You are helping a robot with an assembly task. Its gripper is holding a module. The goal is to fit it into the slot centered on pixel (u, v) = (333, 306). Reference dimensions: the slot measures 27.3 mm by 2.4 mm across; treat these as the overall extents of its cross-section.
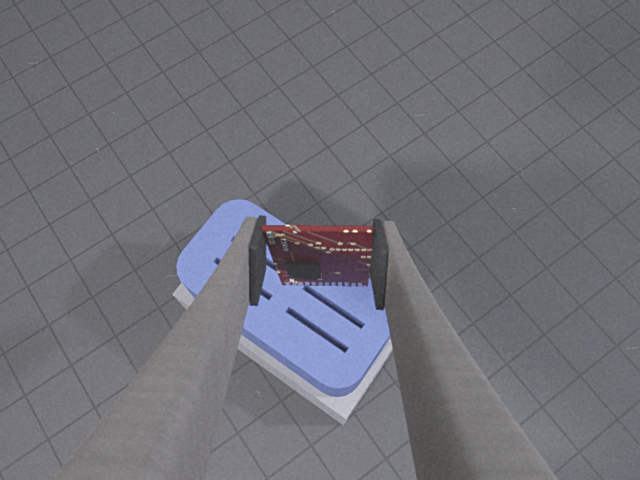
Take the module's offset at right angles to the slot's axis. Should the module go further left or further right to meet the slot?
right

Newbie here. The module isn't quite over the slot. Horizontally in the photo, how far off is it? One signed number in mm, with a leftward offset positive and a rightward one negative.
+2.9 mm

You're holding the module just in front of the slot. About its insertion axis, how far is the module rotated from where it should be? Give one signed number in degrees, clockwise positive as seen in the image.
-33.2°

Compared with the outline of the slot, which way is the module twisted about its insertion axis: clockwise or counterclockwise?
It's twisted counterclockwise.

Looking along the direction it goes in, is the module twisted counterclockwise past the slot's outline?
Yes.

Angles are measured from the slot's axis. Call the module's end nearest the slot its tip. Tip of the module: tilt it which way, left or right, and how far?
2.0° to the left

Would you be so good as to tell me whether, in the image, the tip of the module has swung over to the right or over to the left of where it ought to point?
It has swung 2.0° over to the right.

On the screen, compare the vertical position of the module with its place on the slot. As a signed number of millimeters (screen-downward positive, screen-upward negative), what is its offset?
+4.2 mm
